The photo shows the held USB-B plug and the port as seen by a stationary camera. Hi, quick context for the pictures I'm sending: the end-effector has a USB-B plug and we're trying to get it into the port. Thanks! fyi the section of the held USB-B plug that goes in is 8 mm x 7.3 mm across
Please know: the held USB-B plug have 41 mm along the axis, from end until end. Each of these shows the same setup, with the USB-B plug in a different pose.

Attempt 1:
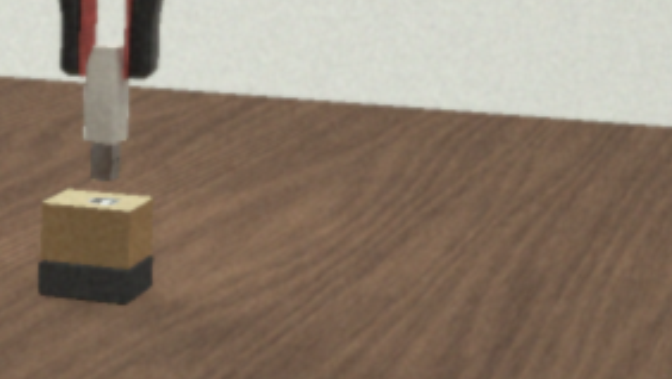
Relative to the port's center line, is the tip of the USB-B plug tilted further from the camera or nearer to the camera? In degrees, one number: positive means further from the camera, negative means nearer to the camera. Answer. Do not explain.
0

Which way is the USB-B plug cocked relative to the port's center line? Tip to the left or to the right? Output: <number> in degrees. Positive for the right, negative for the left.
0

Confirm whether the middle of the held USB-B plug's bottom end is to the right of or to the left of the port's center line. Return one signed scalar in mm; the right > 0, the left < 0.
0

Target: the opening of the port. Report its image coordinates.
(103, 201)

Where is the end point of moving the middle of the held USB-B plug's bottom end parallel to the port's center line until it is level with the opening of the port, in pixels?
(103, 201)

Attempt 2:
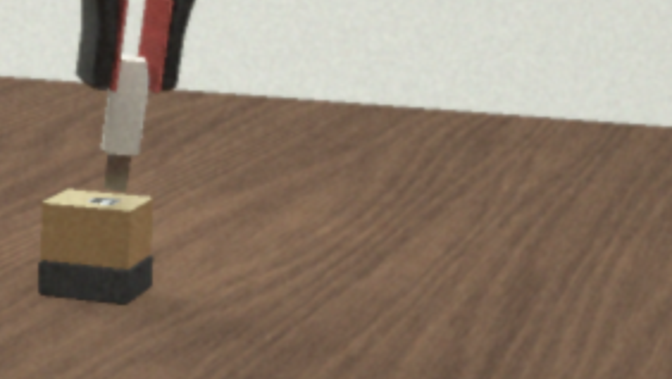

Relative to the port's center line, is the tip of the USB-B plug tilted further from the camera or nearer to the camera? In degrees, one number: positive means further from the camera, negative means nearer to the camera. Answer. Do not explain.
3

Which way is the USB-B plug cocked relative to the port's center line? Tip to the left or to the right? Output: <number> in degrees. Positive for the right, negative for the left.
-6

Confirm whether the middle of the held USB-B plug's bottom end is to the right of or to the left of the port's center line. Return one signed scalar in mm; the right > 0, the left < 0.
3

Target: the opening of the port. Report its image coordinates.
(103, 201)

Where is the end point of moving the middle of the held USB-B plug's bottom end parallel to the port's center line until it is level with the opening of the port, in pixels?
(114, 196)

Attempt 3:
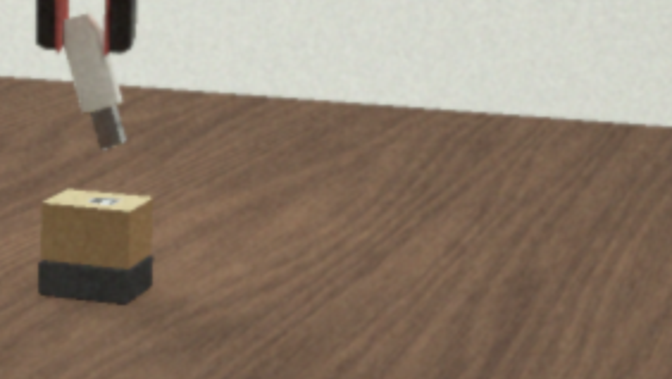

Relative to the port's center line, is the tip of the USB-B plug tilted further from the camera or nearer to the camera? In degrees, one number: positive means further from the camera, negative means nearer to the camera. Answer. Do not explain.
-6

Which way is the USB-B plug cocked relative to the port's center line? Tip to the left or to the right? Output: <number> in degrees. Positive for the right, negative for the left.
17

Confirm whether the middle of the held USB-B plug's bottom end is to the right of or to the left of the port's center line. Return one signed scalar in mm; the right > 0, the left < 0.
2

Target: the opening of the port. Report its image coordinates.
(103, 201)

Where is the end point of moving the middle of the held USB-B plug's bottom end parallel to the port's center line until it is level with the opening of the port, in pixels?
(111, 201)

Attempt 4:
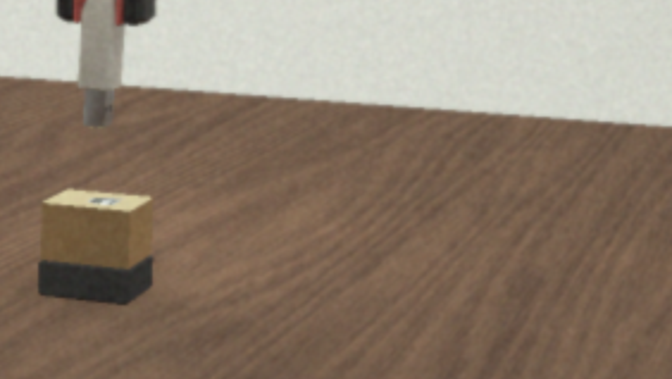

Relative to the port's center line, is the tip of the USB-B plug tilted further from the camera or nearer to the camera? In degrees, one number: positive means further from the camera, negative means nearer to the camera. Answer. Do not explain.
1

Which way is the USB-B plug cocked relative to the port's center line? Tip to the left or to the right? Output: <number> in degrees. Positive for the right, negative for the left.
-2

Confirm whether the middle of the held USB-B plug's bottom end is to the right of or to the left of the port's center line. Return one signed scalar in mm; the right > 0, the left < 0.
-3

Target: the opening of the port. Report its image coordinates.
(103, 201)

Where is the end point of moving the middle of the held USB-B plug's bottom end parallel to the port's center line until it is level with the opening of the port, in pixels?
(94, 199)

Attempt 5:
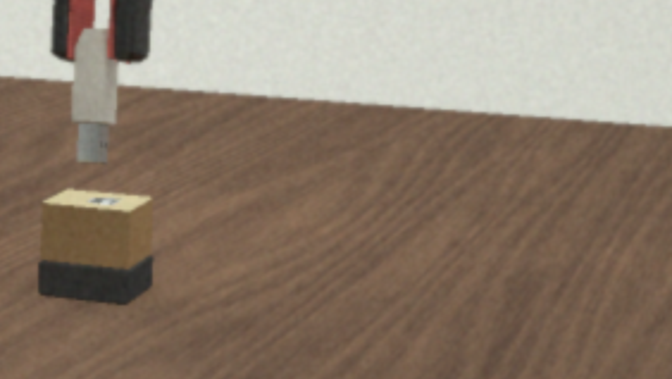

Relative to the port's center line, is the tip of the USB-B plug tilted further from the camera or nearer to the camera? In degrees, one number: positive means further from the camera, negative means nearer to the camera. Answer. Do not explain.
-13

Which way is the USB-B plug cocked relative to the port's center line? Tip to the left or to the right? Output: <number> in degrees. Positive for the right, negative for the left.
-2

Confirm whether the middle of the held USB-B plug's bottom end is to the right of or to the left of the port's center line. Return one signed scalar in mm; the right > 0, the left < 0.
-4

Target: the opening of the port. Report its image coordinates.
(103, 201)

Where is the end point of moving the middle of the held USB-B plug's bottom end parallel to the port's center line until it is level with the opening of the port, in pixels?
(90, 200)

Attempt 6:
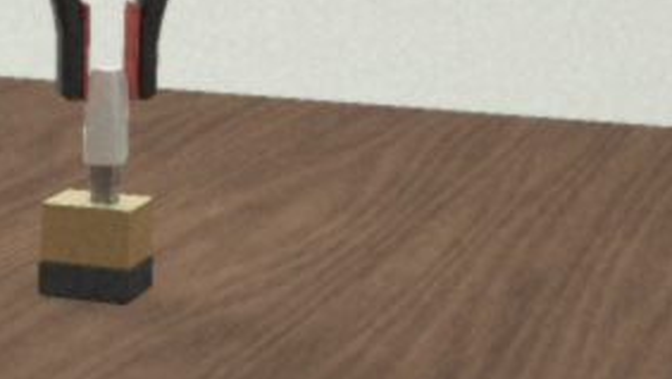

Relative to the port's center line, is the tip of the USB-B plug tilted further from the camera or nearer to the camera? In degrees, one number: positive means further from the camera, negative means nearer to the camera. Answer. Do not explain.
0

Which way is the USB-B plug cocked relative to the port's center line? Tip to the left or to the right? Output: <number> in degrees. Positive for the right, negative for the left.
0

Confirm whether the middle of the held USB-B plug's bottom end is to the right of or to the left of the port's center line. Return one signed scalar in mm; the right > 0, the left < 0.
0

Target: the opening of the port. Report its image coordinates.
(103, 201)

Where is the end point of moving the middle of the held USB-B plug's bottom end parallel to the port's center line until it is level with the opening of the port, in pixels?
(103, 201)

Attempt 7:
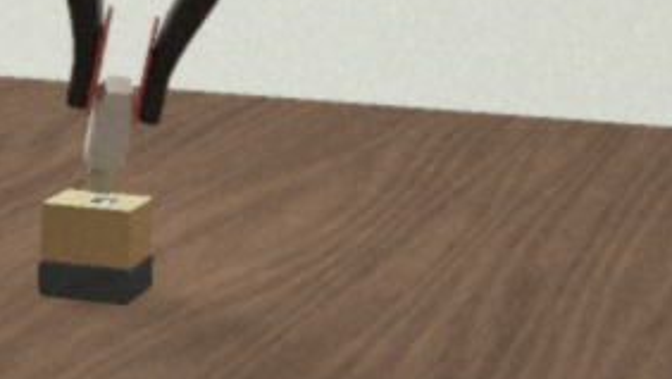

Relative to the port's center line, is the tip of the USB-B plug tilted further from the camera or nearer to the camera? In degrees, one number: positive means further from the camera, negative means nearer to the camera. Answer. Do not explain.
32

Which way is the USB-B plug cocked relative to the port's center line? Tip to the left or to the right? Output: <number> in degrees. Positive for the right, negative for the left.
-8

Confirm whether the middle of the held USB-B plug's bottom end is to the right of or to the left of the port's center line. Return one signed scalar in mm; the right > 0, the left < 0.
-2

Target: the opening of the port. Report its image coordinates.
(103, 201)

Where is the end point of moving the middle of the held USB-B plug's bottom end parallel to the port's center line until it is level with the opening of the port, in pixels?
(97, 200)

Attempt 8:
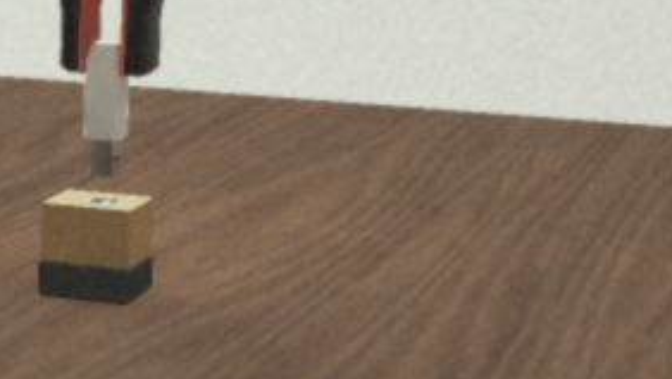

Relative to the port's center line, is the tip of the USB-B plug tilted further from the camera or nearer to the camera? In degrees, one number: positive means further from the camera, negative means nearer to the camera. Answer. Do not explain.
0

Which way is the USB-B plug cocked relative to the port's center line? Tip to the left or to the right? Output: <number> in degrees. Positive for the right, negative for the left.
0

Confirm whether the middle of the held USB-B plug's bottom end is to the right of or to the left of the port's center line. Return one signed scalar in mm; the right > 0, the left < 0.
0

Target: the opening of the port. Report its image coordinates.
(103, 201)

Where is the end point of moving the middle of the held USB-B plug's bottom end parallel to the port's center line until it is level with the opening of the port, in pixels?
(103, 201)
